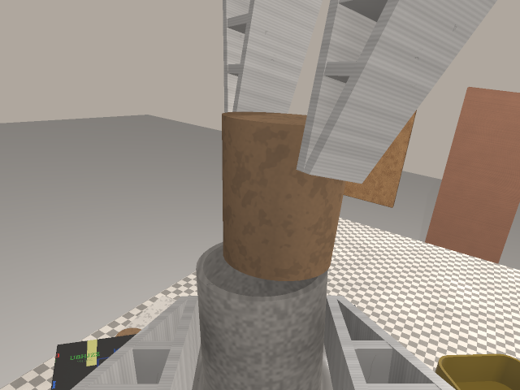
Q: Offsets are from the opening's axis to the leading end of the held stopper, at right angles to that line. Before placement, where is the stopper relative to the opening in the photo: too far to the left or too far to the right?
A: It's too far to the right.

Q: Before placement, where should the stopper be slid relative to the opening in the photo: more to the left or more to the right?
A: It should be slid more to the left.

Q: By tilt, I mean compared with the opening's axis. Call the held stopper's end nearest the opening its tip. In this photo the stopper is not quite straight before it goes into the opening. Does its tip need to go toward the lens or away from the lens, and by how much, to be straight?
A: Away from the lens, 3°

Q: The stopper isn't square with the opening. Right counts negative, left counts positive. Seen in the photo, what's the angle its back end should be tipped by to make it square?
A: 4°
